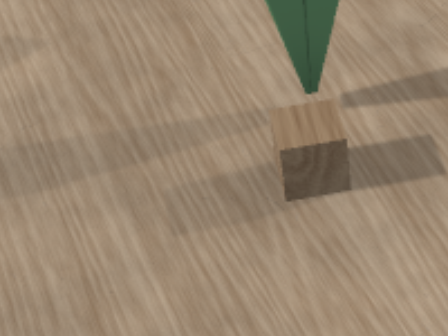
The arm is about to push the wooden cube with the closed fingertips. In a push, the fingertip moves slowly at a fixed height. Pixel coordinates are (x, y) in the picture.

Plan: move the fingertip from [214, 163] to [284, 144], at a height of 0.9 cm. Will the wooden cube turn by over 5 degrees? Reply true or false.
true
